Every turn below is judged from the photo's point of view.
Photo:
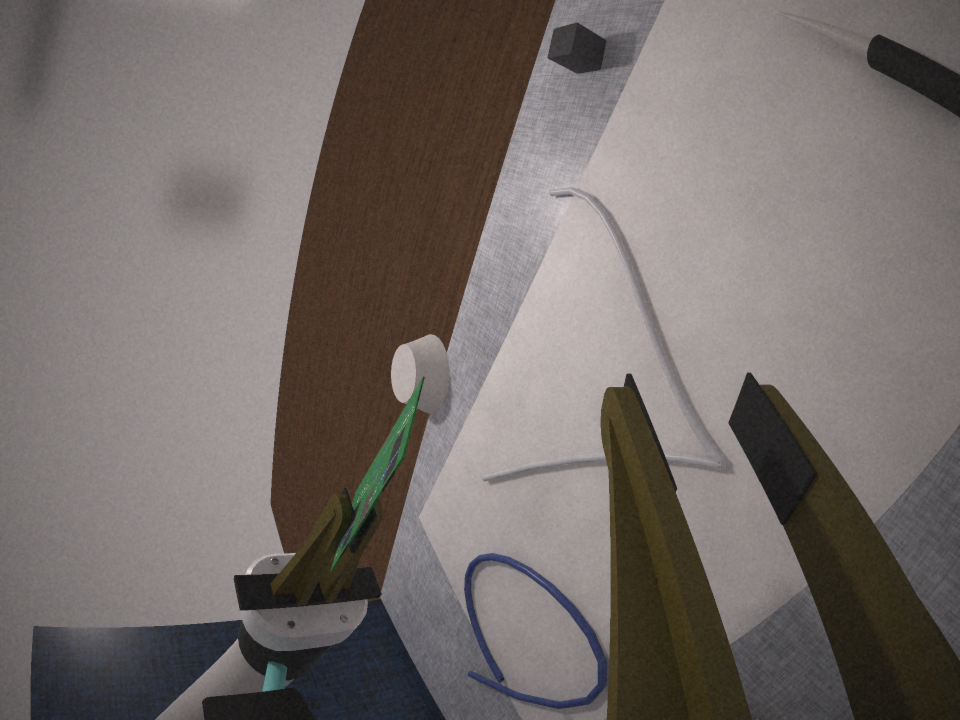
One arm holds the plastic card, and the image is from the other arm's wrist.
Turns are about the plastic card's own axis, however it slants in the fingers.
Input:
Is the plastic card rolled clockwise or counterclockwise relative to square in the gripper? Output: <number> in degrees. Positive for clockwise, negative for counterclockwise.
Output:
31
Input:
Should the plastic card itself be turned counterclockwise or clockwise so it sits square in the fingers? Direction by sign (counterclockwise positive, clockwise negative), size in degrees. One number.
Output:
31
